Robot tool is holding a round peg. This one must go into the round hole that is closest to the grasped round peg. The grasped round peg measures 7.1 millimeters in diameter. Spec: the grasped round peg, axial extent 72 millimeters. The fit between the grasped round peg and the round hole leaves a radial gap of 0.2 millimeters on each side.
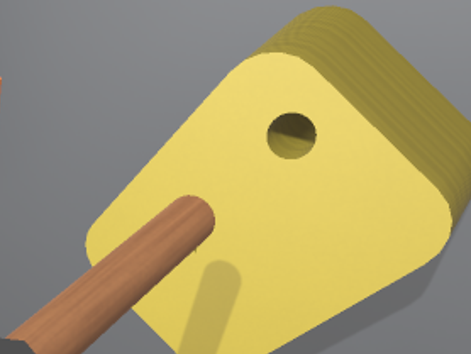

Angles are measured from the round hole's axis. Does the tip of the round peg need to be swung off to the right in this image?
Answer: No.

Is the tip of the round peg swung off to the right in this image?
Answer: Yes.

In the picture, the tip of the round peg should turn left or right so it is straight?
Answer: left

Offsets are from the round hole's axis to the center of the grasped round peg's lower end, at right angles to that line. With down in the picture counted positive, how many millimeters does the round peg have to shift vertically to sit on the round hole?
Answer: -2.9 mm

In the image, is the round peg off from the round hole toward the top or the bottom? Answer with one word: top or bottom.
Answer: bottom

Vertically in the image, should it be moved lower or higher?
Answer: Higher

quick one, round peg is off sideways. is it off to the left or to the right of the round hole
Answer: to the left

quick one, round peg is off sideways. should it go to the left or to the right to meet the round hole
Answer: to the right

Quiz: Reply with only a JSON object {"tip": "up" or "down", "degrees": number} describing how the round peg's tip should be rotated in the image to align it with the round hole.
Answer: {"tip": "up", "degrees": 3}

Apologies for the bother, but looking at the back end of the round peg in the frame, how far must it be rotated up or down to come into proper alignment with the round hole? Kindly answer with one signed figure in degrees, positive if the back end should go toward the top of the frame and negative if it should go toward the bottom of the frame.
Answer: -3°

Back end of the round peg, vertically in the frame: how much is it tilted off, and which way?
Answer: 3°, up
